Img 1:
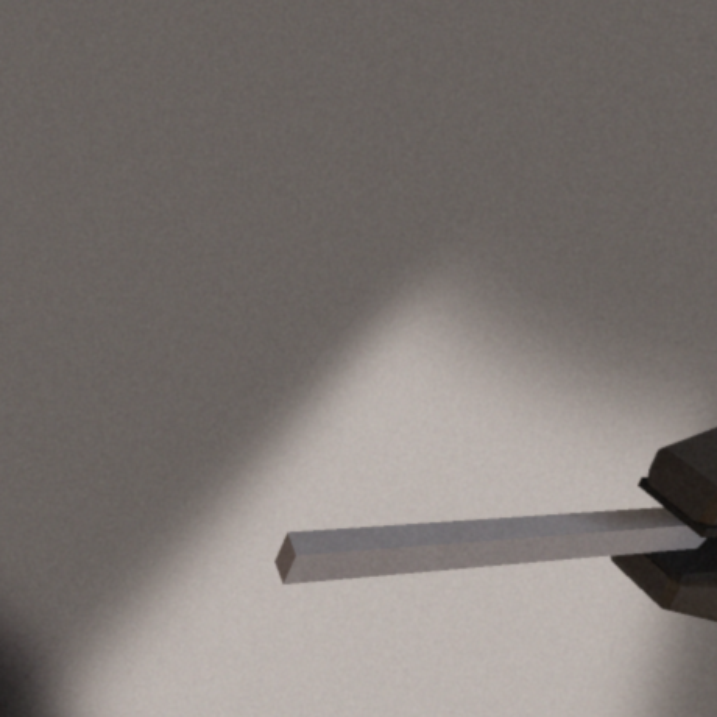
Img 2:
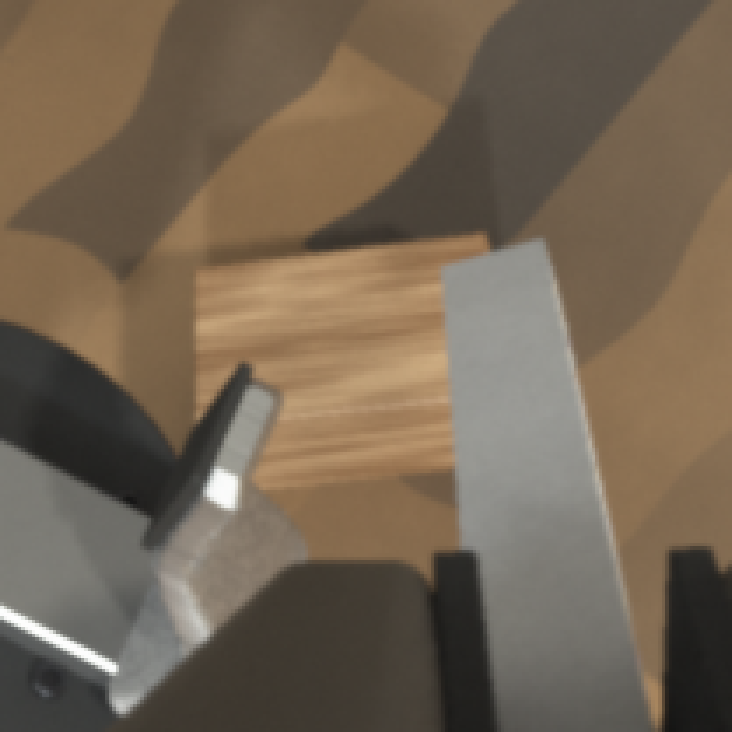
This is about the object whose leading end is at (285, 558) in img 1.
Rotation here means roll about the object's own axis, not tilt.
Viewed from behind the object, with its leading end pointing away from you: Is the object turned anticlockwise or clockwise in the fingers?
anticlockwise

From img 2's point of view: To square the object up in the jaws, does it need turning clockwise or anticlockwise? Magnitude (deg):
clockwise, 15.4 degrees
